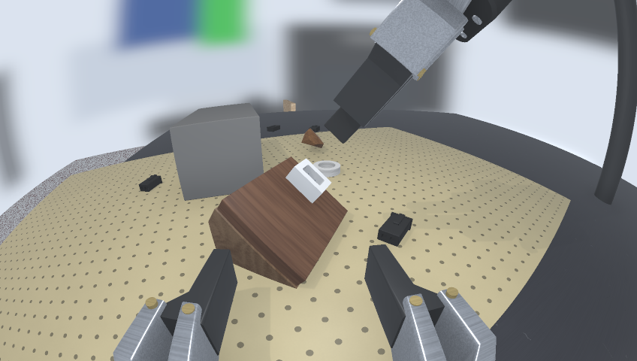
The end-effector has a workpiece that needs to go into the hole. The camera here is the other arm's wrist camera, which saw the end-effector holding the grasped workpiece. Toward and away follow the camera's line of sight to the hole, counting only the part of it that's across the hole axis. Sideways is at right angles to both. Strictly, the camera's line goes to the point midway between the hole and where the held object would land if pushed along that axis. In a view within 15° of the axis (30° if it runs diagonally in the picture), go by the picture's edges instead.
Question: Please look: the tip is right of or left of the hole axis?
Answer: Left
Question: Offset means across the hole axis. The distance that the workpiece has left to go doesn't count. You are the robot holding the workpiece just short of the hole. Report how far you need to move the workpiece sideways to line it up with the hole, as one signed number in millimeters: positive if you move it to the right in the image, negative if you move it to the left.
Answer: +6.8 mm
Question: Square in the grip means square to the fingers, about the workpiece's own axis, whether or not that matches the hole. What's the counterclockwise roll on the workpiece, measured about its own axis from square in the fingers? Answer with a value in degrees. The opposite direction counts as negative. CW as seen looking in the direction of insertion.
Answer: -0.1
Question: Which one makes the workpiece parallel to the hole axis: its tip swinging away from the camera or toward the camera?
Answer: Away
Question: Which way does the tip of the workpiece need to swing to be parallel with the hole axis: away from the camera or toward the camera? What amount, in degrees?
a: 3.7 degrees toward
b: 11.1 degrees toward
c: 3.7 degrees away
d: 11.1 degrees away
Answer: d
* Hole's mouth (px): [313, 174]
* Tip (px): [334, 134]
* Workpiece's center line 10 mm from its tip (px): [346, 121]
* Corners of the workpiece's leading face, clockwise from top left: [323, 125], [326, 124], [345, 142], [342, 144]
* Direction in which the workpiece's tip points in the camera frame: [-0.65, 0.66, 0.36]
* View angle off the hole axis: 57.9 degrees
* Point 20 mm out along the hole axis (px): [332, 153]
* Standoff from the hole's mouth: 31.4 mm
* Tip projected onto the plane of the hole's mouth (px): [304, 169]
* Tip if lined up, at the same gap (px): [344, 140]
